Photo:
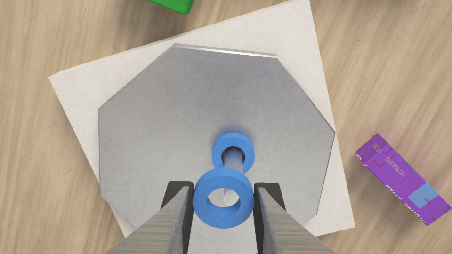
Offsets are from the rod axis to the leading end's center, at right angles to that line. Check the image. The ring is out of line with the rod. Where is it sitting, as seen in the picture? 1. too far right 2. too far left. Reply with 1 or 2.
2
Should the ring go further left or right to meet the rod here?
right
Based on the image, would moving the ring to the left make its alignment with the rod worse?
Yes
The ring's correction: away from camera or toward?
Away from the camera.
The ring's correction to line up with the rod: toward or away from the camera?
Away
